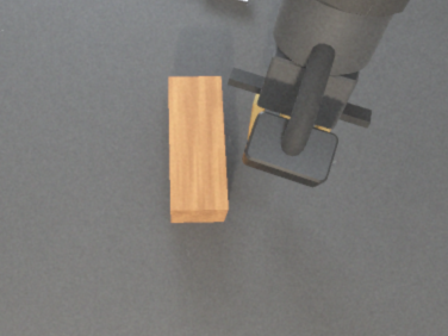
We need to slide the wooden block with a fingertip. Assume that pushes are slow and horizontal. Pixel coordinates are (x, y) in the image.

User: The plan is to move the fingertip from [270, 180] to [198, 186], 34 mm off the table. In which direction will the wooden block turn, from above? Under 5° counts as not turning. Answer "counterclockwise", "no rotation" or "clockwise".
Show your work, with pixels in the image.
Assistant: In the image, it goes mostly left.
The center of mass is at [196, 149]. Projected to the push's height, it's at [196, 142].
The push's line passes below the center of mass.
Pushing left, below the center of mass, turns it clockwise.
Answer: clockwise
